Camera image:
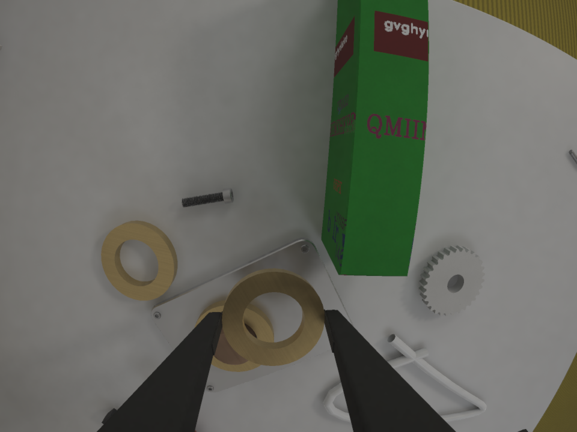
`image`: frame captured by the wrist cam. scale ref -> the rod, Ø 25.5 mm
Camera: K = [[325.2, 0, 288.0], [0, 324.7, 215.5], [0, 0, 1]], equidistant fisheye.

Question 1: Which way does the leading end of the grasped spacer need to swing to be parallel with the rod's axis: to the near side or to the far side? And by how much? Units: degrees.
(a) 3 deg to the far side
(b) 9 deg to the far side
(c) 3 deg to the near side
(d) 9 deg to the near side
d
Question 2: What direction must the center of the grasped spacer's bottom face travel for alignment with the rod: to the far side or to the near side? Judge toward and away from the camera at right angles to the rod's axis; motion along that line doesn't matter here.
far side
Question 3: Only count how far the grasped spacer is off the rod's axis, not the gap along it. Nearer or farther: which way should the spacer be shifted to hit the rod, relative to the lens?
Farther
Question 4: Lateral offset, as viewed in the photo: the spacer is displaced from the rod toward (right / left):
Right
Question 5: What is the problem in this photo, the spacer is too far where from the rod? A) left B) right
B
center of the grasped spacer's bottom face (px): [272, 315]
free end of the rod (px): [231, 349]
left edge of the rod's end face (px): [212, 345]
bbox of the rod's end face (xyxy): [212, 332, 250, 364]
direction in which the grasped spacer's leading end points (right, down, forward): [-0.11, -0.06, 0.99]
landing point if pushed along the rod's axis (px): [273, 303]
